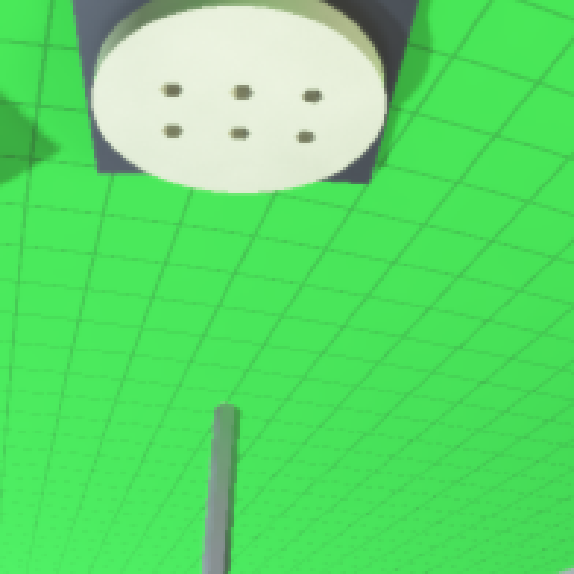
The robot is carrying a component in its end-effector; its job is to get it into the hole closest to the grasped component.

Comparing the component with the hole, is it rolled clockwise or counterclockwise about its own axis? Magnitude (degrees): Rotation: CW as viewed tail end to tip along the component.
Unclear from this view: somewhere between 24° clockwise and 23° counterclockwise. I'd look again from closer, or from another side.
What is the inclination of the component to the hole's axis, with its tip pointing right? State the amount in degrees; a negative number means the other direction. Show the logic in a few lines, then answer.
Tip at (227, 407)
30 mm back along its center line: (217, 555)
If it were straight, that would be at (222, 556)
The difference has a component of 5.8 px left
At about 5.41 px/mm, that's 5.8 / 5.41 = 1.1 mm
Its tail end leans asin(1.1 / 30) = 2° that way, so its tip points right
So: 2
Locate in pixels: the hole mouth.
(242, 92)
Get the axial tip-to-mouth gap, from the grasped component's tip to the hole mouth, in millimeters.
82.2
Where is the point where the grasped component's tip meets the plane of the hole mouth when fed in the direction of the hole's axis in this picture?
(237, 92)
